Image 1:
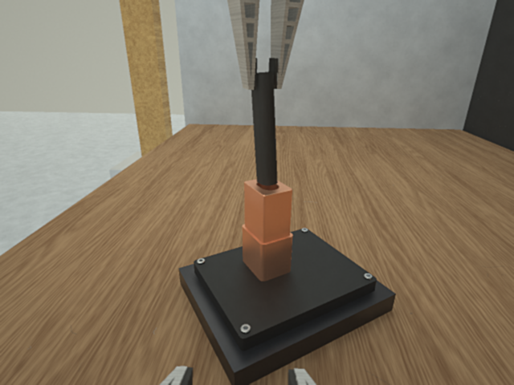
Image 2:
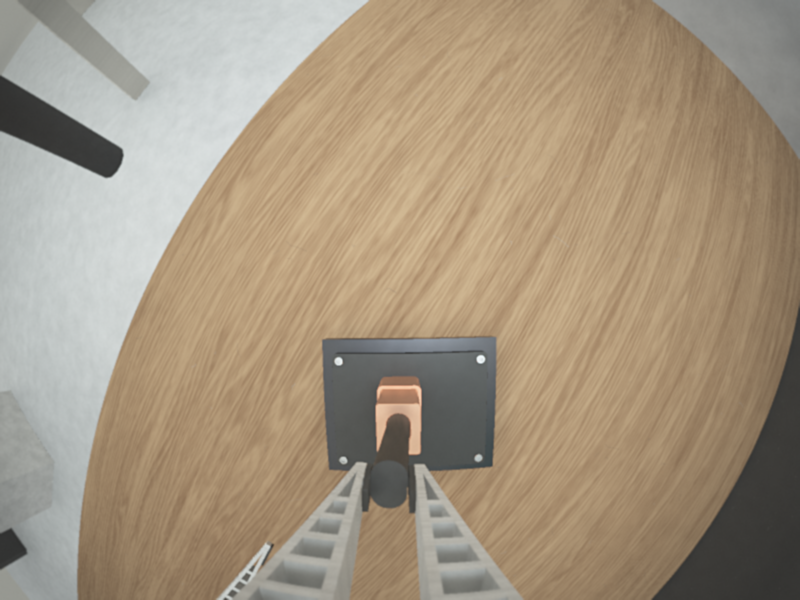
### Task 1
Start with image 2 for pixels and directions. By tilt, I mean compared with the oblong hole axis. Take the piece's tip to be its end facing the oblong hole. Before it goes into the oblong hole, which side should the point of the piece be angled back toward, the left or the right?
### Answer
It should be angled back toward the left.
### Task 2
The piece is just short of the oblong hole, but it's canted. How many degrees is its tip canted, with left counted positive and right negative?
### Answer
-1.7°
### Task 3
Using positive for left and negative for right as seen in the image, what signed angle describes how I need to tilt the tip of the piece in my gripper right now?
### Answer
1.7°
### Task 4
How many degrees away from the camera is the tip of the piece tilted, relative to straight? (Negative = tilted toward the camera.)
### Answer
4.7°
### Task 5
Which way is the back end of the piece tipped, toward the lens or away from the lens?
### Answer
Toward the lens
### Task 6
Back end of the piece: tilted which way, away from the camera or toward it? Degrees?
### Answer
Toward the camera, 4.7°
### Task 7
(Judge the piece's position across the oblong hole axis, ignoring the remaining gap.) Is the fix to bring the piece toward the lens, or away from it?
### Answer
Away from the lens, 1.0 mm.
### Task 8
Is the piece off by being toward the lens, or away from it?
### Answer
Toward the lens, 1.0 mm.
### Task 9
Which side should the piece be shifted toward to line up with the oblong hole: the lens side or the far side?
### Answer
the far side
